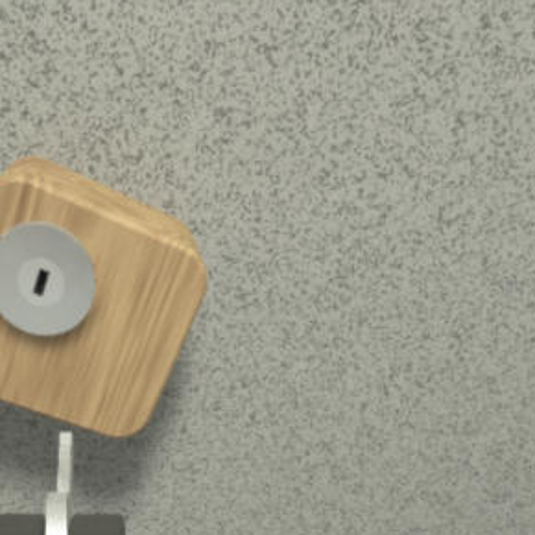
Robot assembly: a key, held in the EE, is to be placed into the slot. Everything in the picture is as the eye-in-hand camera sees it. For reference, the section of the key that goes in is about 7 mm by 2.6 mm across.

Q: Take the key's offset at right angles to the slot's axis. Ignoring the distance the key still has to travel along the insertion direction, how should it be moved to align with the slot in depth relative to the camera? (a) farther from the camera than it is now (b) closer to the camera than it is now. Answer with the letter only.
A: b
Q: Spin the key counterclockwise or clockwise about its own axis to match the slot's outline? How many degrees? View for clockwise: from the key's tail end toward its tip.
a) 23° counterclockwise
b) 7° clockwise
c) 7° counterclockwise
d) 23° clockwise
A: d
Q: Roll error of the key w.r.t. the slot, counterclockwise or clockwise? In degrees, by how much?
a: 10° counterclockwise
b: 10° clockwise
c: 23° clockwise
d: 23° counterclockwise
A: d
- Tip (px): (66, 436)
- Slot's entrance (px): (41, 282)
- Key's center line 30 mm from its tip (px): (63, 506)
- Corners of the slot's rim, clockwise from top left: (39, 267), (49, 271), (42, 296), (32, 293)
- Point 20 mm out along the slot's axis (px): (33, 305)
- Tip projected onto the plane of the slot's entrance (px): (76, 363)
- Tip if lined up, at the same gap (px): (21, 341)
